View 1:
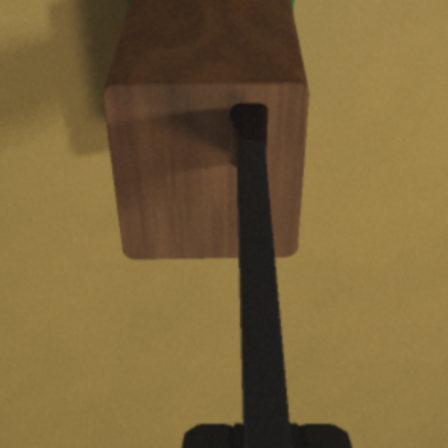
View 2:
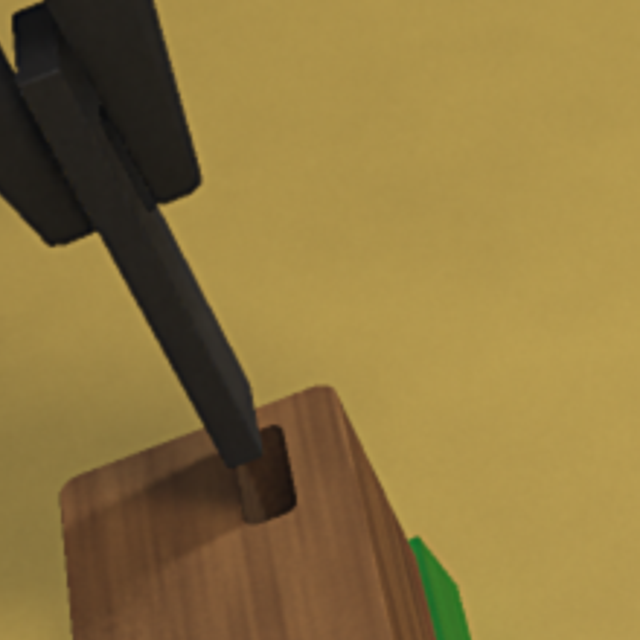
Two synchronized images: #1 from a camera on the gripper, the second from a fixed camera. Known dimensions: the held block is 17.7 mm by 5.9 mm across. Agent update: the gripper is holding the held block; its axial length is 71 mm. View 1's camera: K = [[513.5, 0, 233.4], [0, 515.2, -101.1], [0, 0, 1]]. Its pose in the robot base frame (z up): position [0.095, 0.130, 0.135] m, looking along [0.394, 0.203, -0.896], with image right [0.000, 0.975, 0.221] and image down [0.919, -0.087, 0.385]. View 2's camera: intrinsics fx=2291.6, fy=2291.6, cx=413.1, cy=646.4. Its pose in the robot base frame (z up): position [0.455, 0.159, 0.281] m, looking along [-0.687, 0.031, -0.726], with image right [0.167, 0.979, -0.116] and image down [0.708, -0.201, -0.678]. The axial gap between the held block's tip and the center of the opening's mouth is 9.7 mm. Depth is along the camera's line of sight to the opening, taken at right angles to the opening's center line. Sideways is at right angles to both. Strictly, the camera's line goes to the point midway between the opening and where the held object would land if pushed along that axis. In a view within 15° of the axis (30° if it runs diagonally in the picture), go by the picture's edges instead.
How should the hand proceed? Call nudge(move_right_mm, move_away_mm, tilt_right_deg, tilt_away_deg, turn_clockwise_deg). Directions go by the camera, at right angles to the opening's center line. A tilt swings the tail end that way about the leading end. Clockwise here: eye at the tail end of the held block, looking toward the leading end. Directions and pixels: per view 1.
nudge(0.0, 0.9, 0, 0, 0)
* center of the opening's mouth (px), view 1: [248, 136]
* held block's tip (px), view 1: [250, 170]
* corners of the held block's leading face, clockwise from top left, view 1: [237, 140], [265, 139], [263, 198], [236, 198]
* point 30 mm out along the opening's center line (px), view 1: [255, 271]
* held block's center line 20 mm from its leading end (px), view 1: [255, 267]
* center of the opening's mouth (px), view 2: [263, 474]
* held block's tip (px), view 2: [239, 426]
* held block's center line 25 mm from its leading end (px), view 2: [173, 303]
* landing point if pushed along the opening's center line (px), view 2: [262, 470]
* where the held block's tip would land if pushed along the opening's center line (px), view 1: [248, 133]
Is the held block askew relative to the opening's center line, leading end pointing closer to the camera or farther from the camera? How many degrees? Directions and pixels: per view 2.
0.0°
